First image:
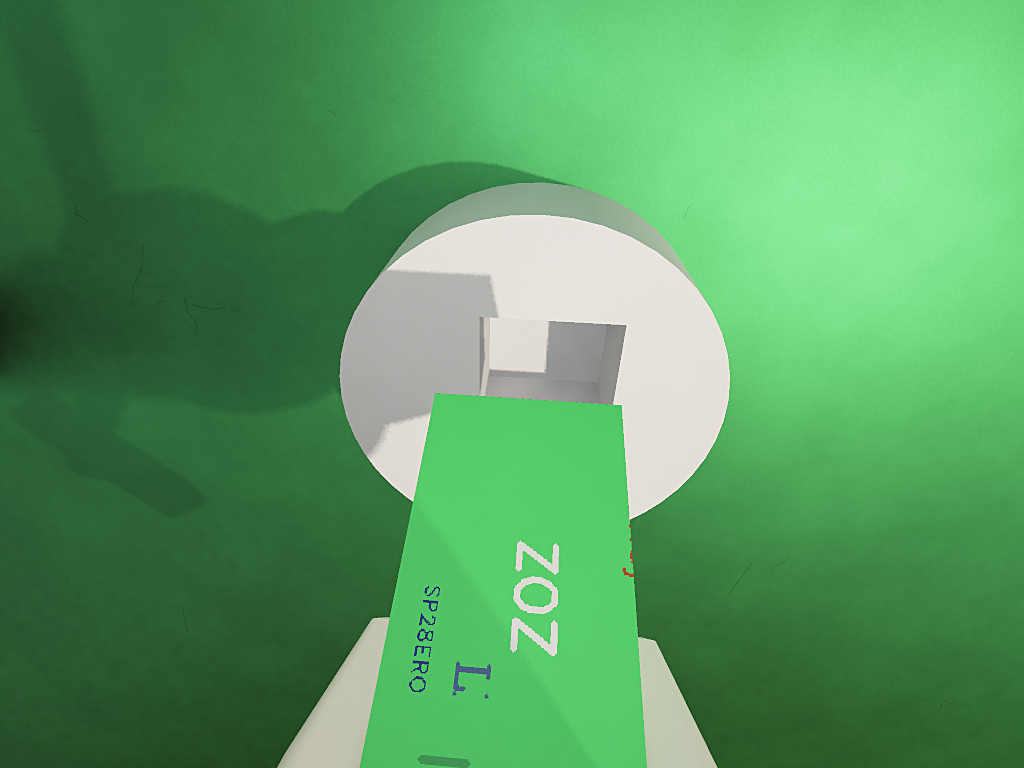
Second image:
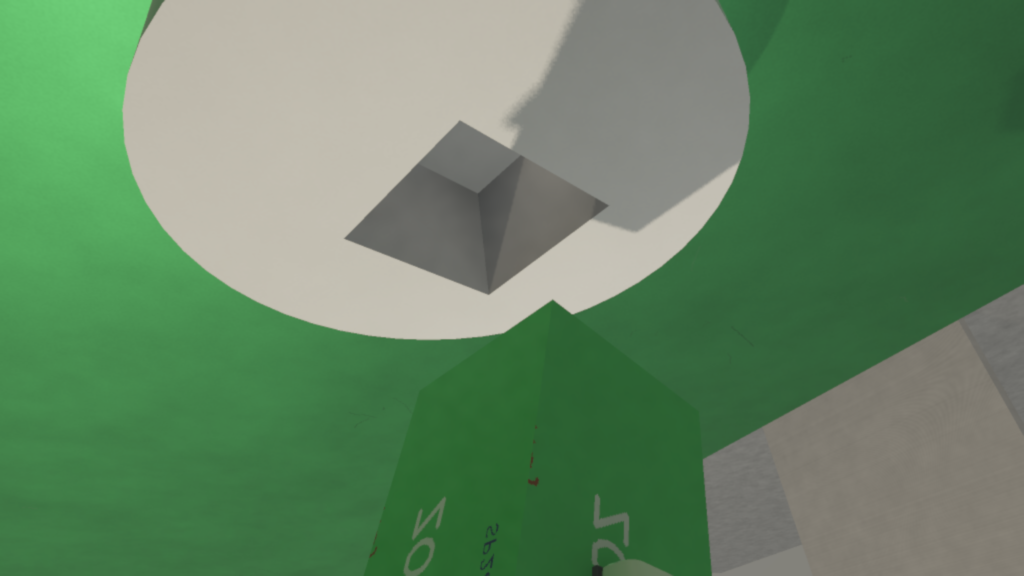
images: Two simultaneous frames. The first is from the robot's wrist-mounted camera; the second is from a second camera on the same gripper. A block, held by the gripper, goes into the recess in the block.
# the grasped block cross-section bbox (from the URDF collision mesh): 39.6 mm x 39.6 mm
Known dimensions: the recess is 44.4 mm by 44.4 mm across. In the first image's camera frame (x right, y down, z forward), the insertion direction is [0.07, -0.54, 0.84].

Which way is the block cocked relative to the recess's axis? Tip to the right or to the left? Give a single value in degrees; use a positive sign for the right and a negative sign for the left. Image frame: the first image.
1

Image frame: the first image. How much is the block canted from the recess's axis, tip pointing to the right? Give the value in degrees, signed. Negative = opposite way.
1

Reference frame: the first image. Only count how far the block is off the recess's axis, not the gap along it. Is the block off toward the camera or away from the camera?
toward the camera

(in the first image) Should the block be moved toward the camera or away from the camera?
away from the camera

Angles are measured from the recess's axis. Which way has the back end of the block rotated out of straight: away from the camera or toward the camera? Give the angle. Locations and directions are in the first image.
Away from the camera, 19°

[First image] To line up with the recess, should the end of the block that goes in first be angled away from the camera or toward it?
away

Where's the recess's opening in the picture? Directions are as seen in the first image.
[547, 382]

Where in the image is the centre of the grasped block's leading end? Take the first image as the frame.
[524, 447]

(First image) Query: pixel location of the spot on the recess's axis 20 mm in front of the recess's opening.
[547, 419]

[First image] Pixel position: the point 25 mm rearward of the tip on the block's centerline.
[518, 548]

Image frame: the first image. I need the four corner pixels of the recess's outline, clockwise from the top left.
[479, 317], [626, 325], [607, 440], [479, 432]

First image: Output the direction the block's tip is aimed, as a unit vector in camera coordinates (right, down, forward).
[0.08, -0.79, 0.61]

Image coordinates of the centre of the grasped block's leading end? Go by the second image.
[555, 400]

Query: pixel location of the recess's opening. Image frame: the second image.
[476, 222]

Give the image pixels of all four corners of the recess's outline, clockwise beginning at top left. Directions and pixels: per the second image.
[459, 120], [609, 205], [488, 295], [343, 238]

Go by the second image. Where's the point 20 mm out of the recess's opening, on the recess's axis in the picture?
[484, 292]

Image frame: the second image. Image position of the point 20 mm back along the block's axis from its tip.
[545, 489]

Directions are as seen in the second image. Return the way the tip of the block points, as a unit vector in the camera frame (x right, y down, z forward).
[0.14, -0.67, 0.73]

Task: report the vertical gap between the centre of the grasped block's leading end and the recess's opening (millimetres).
45.8 mm

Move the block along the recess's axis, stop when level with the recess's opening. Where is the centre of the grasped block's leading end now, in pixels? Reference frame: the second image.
[527, 224]

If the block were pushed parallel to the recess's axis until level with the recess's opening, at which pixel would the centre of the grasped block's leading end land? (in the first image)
[529, 353]

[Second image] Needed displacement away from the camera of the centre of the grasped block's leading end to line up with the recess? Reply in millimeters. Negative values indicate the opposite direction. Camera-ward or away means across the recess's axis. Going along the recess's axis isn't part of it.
-3.1
